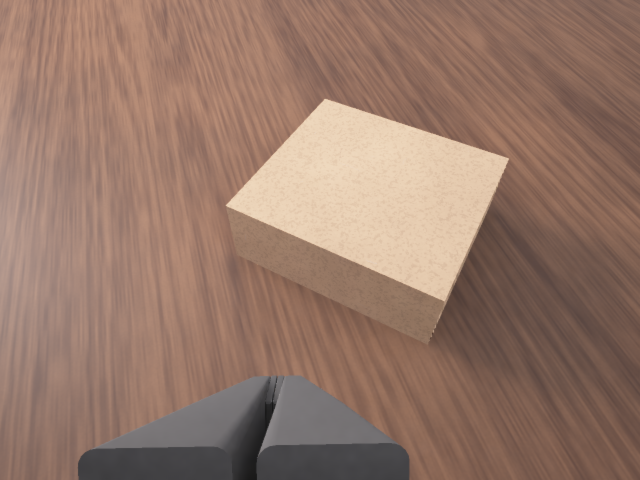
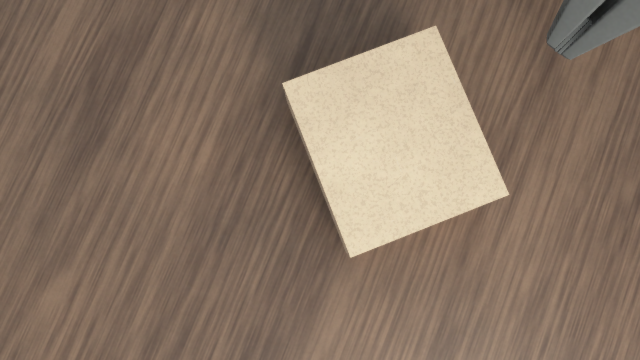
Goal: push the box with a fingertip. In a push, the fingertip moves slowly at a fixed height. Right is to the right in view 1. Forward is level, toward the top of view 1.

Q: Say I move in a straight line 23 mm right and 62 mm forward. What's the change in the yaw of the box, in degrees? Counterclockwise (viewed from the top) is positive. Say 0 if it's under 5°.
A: 0

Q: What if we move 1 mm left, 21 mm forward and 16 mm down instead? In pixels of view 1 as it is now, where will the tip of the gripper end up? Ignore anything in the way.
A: (281, 355)

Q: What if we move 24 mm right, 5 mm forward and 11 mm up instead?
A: (378, 369)

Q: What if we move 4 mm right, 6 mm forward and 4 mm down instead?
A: (295, 385)

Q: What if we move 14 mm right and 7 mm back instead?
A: (334, 432)
